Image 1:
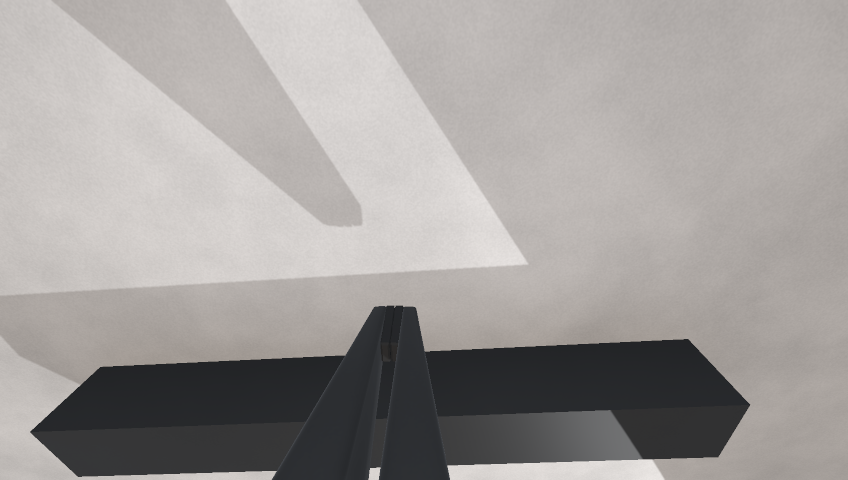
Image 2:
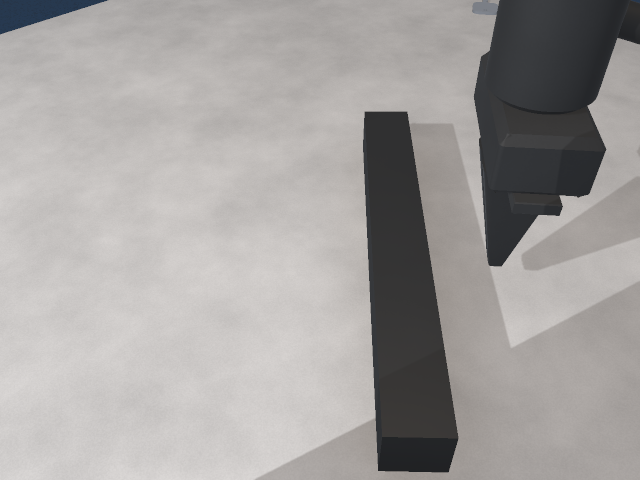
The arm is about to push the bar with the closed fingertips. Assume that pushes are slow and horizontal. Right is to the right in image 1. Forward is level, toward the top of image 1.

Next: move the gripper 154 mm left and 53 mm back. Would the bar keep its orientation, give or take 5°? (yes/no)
yes
